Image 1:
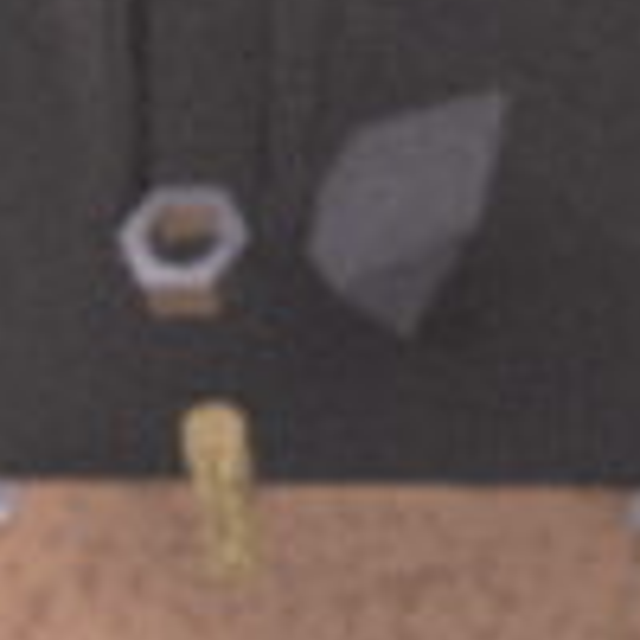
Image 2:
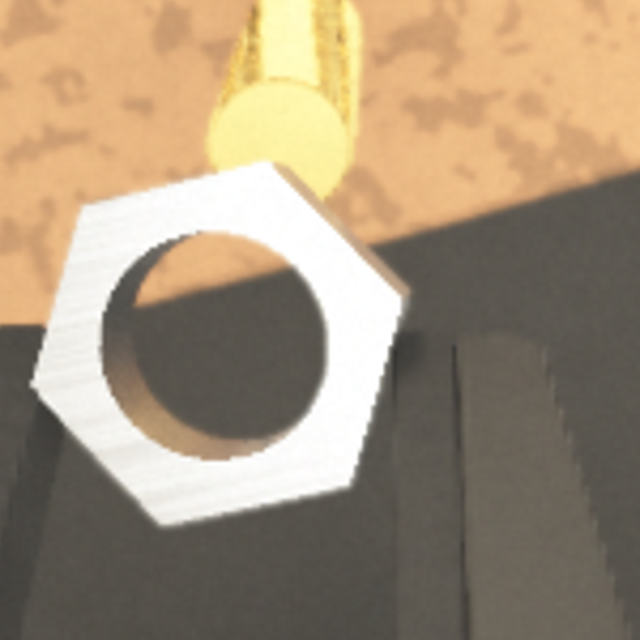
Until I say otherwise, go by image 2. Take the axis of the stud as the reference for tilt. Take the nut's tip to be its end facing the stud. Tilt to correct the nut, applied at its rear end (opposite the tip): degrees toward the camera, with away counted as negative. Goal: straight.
-14°
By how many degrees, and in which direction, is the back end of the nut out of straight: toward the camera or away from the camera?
14°, toward the camera
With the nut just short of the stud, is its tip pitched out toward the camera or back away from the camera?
Back away from the camera
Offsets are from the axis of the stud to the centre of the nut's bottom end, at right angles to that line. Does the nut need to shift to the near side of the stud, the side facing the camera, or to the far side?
near
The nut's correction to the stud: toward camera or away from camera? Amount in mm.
Toward camera, 1 mm.
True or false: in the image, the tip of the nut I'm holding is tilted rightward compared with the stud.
True
